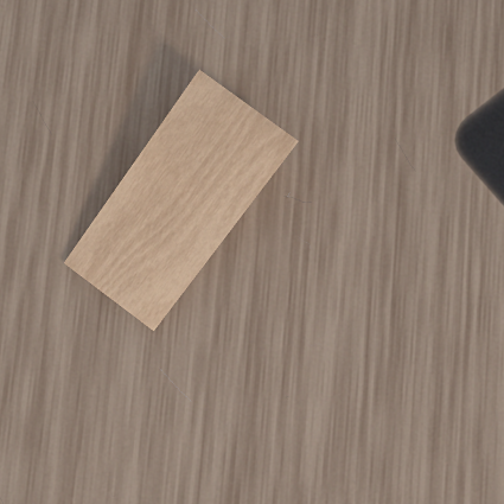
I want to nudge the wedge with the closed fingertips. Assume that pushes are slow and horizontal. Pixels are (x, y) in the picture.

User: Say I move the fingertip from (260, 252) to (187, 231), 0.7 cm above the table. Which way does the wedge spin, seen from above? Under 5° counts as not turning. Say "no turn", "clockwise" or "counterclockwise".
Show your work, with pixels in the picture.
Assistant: In the picture, it goes mostly left.
The center of mass is at (192, 184).
The push's line passes below the center of mass.
Pushing left, below the center of mass, turns it clockwise.
Answer: clockwise
